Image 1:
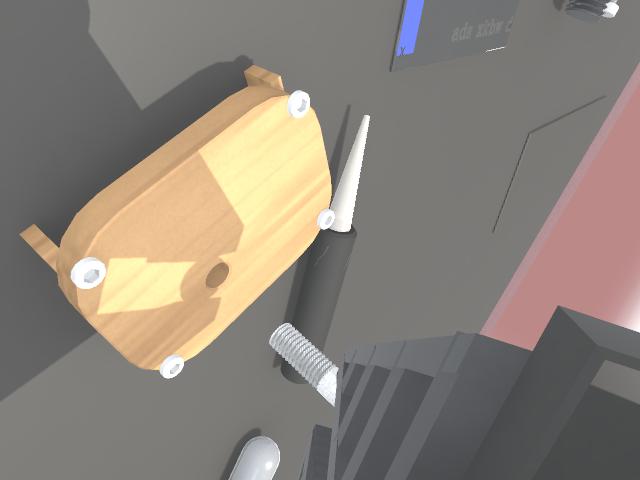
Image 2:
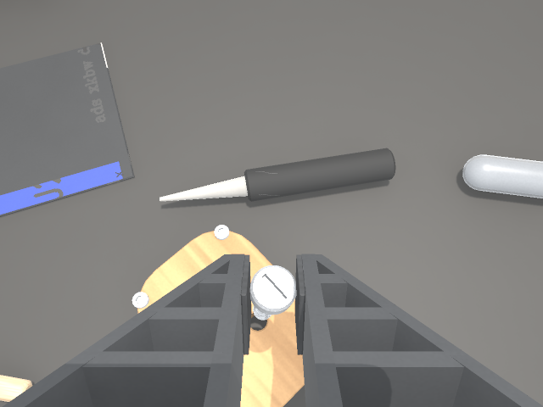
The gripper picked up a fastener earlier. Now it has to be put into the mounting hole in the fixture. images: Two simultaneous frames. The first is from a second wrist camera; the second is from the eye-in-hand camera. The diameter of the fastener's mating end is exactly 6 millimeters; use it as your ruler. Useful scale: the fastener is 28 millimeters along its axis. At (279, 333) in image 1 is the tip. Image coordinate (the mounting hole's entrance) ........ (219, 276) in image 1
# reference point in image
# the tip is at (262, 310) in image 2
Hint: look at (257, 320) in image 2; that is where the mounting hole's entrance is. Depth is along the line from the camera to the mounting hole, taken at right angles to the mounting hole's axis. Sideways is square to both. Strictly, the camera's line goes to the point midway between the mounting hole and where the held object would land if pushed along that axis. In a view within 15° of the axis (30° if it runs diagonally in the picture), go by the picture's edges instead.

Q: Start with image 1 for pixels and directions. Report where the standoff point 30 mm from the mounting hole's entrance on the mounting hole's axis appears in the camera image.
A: (318, 352)
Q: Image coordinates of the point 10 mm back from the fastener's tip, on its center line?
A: (314, 366)
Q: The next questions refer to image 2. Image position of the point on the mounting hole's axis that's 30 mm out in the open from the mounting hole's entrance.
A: (254, 304)
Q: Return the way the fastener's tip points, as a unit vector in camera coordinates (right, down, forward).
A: [-0.12, 0.42, 0.90]
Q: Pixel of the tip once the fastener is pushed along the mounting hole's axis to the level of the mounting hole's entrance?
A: (264, 320)
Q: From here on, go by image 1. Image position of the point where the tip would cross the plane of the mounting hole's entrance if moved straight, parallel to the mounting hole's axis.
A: (217, 284)
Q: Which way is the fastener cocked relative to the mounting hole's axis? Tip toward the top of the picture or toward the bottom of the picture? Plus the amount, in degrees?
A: 5° up
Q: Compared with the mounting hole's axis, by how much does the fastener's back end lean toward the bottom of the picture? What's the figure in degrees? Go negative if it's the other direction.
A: 5
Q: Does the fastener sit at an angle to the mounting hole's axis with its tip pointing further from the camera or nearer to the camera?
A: Nearer
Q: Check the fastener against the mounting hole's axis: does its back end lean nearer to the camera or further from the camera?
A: Further
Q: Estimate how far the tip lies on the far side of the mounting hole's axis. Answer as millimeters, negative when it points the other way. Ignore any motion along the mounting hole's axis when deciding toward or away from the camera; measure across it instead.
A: 1.3
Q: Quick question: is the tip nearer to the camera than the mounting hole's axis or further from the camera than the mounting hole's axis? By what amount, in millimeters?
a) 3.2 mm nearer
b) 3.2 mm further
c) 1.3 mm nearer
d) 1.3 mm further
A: d
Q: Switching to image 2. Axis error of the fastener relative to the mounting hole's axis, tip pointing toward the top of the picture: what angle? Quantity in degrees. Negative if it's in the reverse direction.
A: -2
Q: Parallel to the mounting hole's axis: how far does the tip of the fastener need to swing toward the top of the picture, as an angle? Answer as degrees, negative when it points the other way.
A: 2
